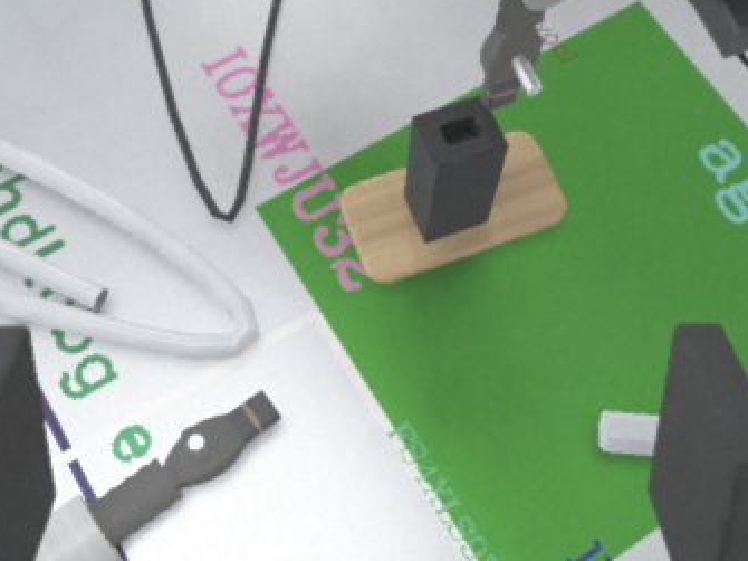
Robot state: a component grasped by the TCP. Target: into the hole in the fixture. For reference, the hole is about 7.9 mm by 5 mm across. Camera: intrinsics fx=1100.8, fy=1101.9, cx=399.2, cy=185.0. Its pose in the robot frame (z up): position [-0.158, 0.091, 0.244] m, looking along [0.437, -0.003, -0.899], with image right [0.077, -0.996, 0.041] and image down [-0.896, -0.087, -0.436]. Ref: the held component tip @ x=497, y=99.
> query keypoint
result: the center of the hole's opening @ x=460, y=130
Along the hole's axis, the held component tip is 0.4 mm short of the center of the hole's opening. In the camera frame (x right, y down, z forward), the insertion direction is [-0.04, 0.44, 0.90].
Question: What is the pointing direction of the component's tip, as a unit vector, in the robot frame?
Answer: [-0.06, 0.03, -1.00]
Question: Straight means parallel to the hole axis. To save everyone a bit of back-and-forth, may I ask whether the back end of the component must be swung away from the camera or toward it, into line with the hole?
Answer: Toward
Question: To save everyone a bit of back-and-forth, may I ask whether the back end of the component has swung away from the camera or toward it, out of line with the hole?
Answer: Away
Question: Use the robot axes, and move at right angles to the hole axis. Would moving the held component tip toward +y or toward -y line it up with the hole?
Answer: +y
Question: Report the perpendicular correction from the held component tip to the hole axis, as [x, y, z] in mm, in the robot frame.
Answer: [-8.1, 7.5, 0.0]
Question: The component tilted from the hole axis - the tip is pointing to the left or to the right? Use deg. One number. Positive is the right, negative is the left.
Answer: -1.1
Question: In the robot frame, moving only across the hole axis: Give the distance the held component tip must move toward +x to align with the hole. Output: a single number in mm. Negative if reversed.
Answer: -8
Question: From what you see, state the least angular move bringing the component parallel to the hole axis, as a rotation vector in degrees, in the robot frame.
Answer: [-2, -4, 0]
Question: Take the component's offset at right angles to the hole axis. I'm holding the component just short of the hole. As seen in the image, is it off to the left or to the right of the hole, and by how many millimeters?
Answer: To the right, 6 mm
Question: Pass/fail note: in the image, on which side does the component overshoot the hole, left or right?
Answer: Right
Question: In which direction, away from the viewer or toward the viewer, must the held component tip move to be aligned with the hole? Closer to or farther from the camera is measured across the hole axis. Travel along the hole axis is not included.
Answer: Toward
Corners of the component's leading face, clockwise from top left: x=477, y=95, x=509, y=86, x=517, y=102, x=486, y=112
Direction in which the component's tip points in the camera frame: [-0.07, 0.49, 0.87]
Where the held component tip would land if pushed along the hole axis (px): x=497, y=100
